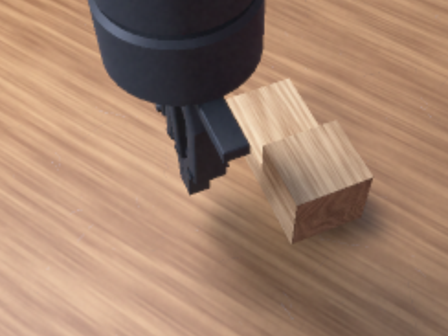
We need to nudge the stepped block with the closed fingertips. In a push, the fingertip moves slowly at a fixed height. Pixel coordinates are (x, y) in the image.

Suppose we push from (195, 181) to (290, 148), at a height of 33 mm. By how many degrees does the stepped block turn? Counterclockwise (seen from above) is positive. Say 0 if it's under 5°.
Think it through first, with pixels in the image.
In the image, it goes mostly right.
The center of mass is at (298, 162). Projected to the push's height, it's at (301, 142).
The push's line passes through the center of mass.
Pushing right, through the center of mass, slides it with almost no turn.
Answer: 0
